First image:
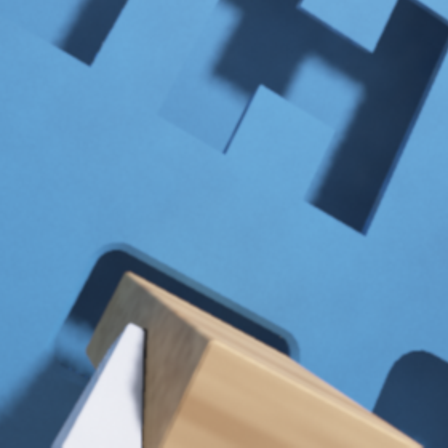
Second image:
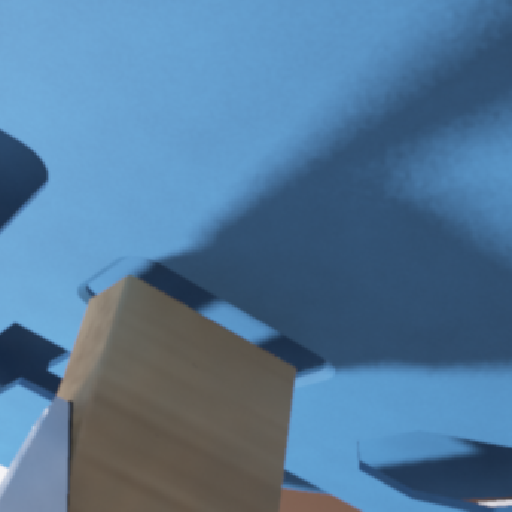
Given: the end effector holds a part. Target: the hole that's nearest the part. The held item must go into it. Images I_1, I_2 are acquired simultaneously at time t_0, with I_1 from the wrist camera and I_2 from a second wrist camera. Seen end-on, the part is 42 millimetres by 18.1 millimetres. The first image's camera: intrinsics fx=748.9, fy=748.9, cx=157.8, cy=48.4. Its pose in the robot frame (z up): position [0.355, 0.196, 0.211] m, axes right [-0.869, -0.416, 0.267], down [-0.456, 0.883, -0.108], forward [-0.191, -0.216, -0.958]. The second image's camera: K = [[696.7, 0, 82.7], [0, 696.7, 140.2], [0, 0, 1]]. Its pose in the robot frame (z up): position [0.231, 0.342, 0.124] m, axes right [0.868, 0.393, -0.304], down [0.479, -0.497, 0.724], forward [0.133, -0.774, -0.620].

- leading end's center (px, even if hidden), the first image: [190, 355]
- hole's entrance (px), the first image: [179, 352]
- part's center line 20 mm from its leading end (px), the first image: [223, 386]
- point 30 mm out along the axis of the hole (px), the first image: [230, 401]
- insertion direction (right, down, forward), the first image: [-0.27, 0.11, 0.96]
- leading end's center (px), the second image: [191, 332]
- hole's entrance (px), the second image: [202, 331]
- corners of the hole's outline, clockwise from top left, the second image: [77, 295], [135, 255], [336, 371], [257, 394]
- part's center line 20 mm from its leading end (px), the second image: [170, 425]
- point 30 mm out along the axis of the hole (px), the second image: [170, 476]
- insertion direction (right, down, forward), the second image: [0.30, -0.72, 0.62]
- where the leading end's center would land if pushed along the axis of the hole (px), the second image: [192, 327]
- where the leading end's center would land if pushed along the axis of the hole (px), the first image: [188, 354]
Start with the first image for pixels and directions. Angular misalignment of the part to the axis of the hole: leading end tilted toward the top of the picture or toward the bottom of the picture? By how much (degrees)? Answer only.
0 degrees
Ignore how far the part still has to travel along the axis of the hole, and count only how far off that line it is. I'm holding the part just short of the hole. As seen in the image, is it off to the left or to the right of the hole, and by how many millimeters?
To the right, 2.1 mm
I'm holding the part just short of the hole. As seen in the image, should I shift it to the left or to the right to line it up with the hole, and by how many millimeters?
To the left, 2.1 mm
